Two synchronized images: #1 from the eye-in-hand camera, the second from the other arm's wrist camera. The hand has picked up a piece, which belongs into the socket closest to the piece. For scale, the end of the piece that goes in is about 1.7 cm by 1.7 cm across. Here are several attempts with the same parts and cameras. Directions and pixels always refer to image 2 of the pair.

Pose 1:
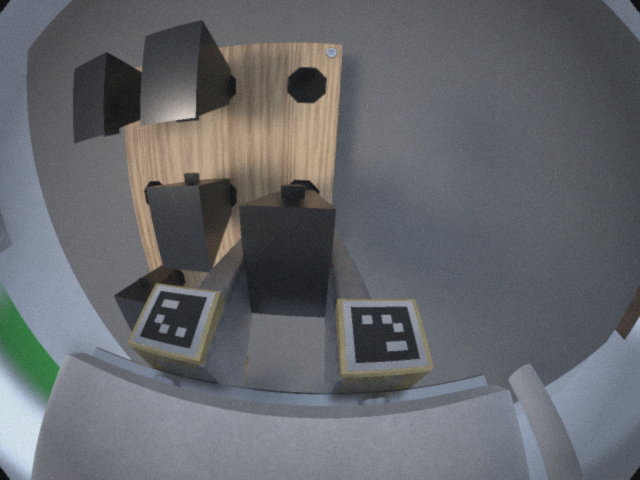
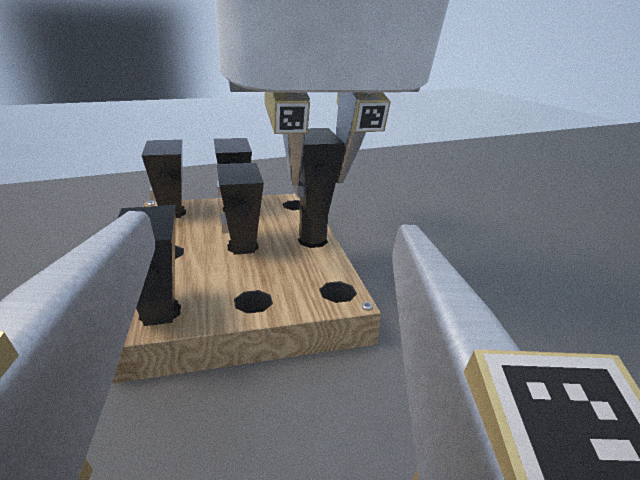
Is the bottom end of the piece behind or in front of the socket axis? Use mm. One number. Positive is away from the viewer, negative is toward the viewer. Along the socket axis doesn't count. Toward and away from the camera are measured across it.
0.0

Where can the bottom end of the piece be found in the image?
[312, 237]

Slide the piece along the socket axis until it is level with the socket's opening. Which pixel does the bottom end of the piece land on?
[312, 240]

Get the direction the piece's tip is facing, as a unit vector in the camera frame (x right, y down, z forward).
[-0.04, 0.88, 0.47]

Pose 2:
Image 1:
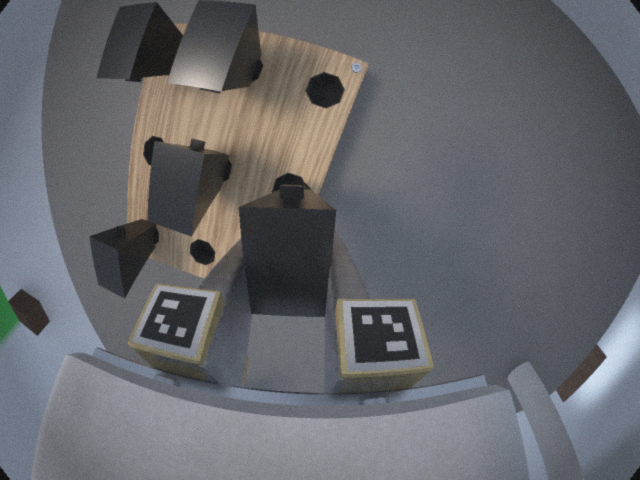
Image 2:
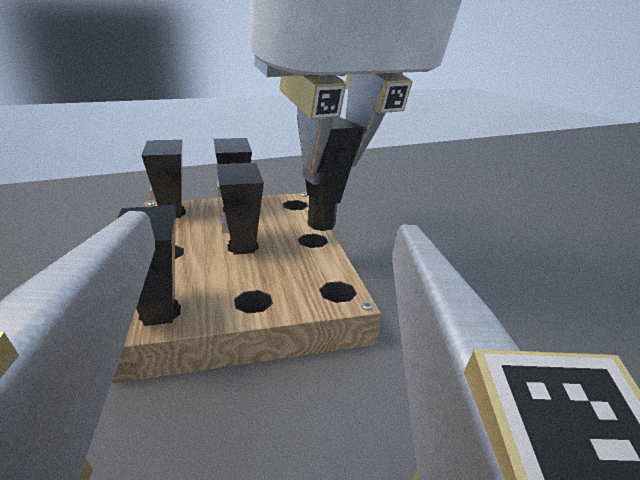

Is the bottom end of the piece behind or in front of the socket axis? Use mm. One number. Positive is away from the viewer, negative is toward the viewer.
1.9

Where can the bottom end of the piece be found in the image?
[321, 225]

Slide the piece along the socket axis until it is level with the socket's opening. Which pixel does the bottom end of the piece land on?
[320, 239]

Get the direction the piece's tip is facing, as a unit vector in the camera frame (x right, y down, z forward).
[-0.07, 0.88, 0.47]

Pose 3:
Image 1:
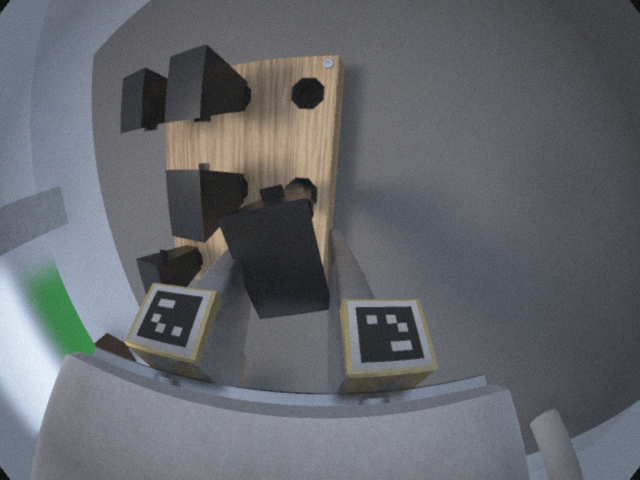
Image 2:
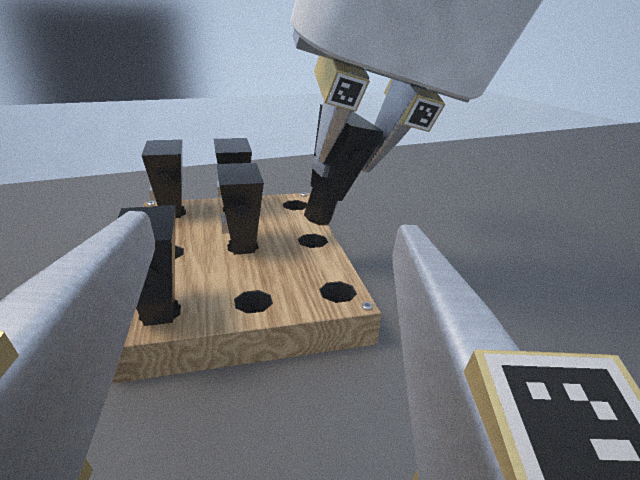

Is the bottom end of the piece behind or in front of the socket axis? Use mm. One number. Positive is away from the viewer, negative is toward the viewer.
1.2

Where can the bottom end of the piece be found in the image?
[317, 218]

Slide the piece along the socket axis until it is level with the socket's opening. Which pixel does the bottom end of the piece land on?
[316, 239]

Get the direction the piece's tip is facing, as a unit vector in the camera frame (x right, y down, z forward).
[-0.30, 0.84, 0.45]
